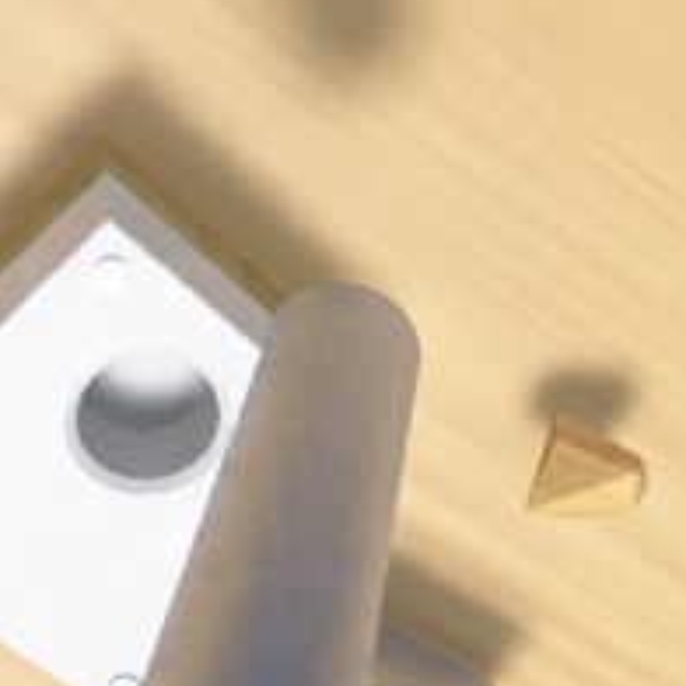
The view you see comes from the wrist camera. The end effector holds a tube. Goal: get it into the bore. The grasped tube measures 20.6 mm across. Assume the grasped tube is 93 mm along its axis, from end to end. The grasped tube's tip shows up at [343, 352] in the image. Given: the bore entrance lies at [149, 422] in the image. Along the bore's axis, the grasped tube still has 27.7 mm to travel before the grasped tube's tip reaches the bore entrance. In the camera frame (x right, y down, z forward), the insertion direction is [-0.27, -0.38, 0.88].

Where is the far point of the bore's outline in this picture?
[164, 483]

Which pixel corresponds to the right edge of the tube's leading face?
[420, 345]

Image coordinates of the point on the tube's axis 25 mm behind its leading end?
[317, 452]

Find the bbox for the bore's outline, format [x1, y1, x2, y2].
[75, 358, 220, 485]

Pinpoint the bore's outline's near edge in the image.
[133, 360]

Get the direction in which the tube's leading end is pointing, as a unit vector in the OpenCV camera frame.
[0.00, -0.45, 0.90]

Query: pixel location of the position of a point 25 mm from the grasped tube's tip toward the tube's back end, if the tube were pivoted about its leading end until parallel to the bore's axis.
[375, 437]

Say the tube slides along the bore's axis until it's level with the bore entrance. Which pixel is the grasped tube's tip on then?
[315, 276]

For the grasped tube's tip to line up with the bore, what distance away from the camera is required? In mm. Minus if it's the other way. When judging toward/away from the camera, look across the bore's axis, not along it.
17.6

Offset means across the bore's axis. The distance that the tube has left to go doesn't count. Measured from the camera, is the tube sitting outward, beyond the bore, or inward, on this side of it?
Inward

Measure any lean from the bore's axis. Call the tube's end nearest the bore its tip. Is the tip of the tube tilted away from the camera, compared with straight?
No

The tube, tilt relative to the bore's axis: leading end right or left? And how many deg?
16.1° right

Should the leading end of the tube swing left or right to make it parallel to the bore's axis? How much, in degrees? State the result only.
16.1° left
